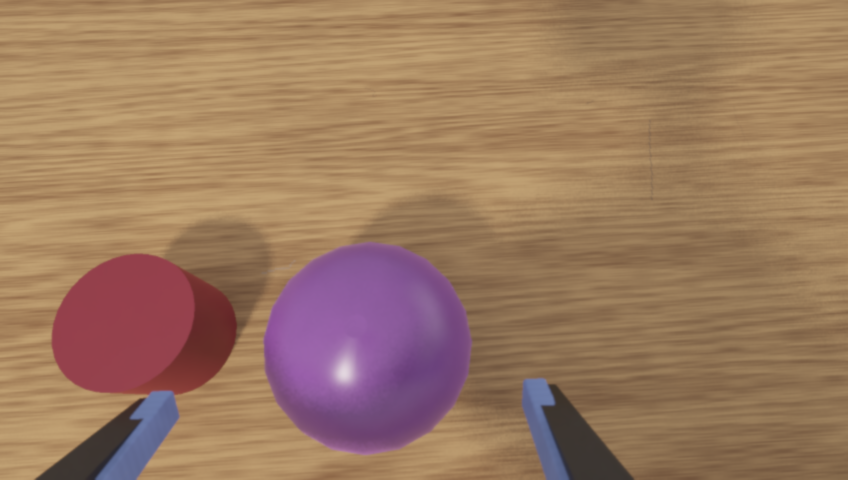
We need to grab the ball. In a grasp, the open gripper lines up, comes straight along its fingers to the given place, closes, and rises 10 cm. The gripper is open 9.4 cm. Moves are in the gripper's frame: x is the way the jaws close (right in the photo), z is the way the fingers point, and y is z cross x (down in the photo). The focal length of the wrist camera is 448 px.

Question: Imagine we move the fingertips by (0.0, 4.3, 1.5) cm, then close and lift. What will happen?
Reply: The fingers miss it, and close on air.

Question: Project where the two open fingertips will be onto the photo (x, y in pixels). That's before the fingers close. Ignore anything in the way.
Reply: (227, 477) and (506, 467)

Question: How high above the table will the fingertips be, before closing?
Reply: 1.2 cm
